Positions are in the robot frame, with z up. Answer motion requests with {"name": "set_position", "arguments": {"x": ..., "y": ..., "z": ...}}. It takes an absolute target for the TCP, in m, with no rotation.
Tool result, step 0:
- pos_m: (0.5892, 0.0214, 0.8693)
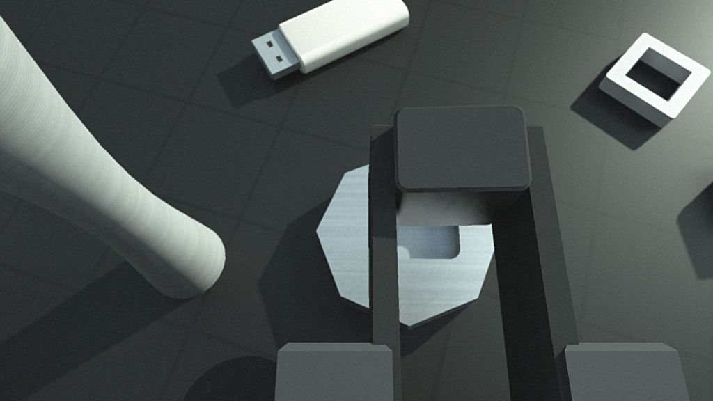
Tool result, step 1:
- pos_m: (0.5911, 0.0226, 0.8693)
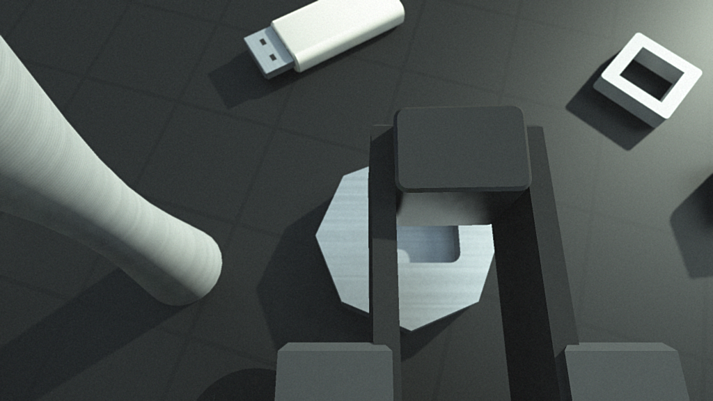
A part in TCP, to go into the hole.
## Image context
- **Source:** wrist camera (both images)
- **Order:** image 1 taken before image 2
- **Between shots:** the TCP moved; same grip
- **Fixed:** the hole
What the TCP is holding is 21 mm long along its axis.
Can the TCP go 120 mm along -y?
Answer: {"name": "set_position", "arguments": {"x": 0.5911, "y": -0.0974, "z": 0.8693}}
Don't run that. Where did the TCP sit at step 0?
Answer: (0.5892, 0.0214, 0.8693)
